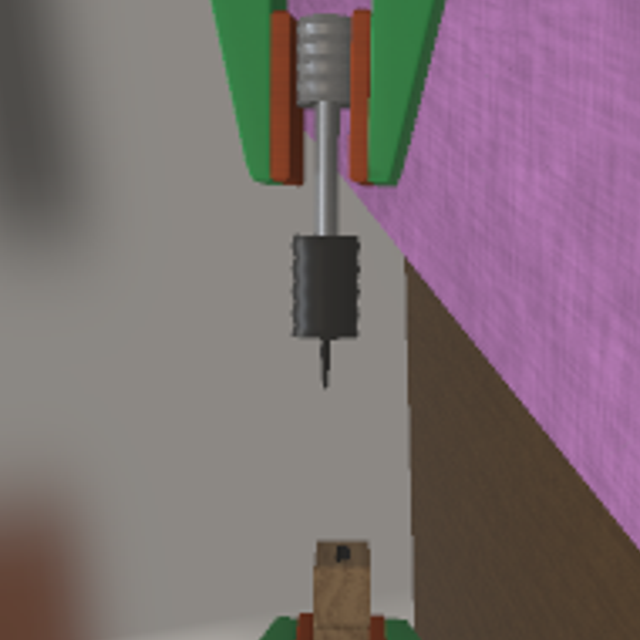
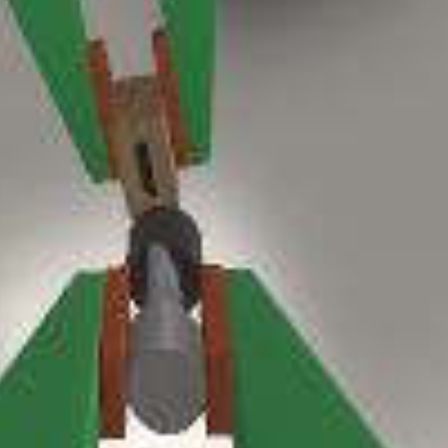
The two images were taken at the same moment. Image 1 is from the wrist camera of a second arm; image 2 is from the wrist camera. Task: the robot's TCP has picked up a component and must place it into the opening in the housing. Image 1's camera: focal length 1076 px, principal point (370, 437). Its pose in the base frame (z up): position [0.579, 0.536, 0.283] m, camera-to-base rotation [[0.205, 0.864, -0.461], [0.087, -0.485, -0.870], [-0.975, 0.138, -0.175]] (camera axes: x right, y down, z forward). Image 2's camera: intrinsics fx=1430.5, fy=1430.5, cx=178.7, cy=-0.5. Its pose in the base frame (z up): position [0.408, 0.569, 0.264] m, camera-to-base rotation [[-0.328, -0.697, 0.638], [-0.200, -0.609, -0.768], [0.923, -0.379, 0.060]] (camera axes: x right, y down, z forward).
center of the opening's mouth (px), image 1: (342, 553)
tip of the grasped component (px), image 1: (325, 386)
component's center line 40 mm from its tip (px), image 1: (327, 78)
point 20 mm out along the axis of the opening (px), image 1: (345, 410)
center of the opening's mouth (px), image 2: (145, 168)
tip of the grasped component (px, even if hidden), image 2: (164, 224)
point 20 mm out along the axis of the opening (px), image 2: (143, 220)
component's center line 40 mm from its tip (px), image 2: (165, 360)
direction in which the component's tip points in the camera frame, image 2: [-0.01, -0.19, 0.98]
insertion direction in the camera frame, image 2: [-0.01, -0.22, 0.98]
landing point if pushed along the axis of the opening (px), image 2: (164, 163)
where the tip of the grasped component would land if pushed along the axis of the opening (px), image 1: (322, 553)
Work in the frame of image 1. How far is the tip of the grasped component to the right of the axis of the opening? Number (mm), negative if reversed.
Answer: -2.8
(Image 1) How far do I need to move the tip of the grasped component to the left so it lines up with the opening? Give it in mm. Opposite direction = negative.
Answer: -2.8
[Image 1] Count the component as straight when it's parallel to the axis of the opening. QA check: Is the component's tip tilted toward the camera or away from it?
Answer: The tip is tilted 1.9° away from the camera.
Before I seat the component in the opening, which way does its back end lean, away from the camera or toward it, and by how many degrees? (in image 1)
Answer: Toward the camera, by 1.9 degrees.
